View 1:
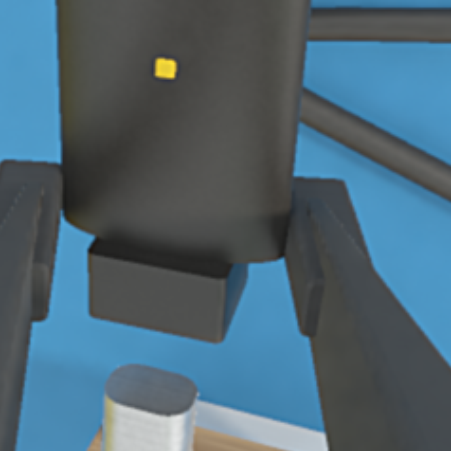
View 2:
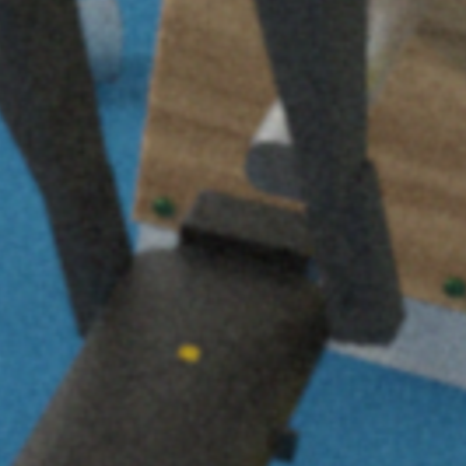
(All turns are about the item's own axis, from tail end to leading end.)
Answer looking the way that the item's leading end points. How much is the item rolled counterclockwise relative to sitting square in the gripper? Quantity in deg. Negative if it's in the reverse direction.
-17

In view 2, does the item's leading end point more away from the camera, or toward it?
away

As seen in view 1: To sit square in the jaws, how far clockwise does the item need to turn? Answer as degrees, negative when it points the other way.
-17

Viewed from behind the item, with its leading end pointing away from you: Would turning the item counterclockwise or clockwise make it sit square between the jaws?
counterclockwise

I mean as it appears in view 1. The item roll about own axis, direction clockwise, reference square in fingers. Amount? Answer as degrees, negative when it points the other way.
17
